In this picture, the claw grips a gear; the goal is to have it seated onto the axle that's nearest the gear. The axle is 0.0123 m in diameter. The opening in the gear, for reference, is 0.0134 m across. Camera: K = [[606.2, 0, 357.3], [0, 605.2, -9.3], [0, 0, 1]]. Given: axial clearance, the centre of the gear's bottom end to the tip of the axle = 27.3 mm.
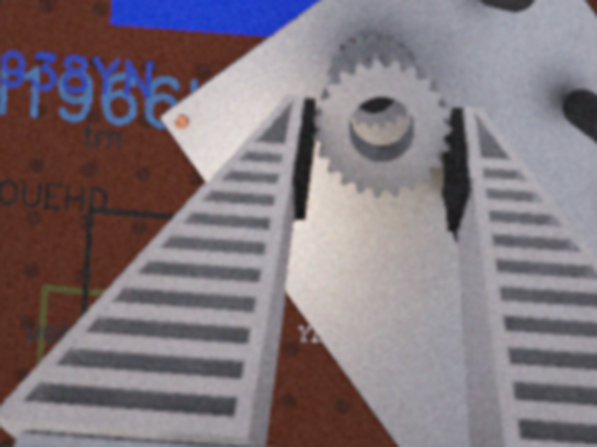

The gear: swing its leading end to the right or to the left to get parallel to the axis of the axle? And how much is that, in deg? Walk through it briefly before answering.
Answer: Leading end at [381, 115]
10 mm back along its center line: [381, 125]
If it were straight, that would be at [381, 125]
The difference has a component of 0.5 px to the right
At about 4.86 px/mm, that's 0.5 / 4.86 = 0.1 mm
Its back end leans asin(0.1 / 10) = 1° that way, so its leading end points to the left
Final answer: 1° right
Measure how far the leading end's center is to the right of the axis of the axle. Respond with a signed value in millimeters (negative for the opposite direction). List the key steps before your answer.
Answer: Leading end at [381, 115], axle at [373, 90]
Gap along the axis ≈ 27.3 mm
Pushed straight on, it lands at [380, 92]
Its miss has a component of 7.1 px to the right
Scale that way ≈ 3.74 px/mm
Offset = 7.1 / 3.74 = 1.9 mm
Final answer: 1.9
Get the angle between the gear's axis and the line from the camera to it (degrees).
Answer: 13
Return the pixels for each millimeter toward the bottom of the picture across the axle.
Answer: 3.7
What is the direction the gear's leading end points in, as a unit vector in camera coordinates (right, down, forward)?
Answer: [0.02, -0.02, 1.00]
